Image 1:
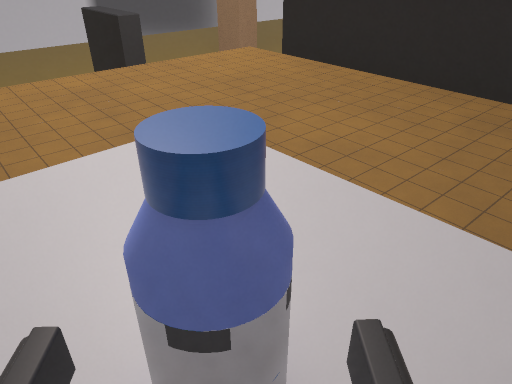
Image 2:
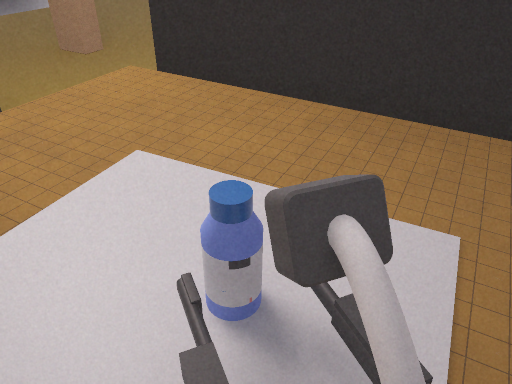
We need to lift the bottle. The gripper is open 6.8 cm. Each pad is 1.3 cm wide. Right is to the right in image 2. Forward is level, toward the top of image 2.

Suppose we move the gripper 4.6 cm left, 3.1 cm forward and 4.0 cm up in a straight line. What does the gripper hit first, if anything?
The bottle
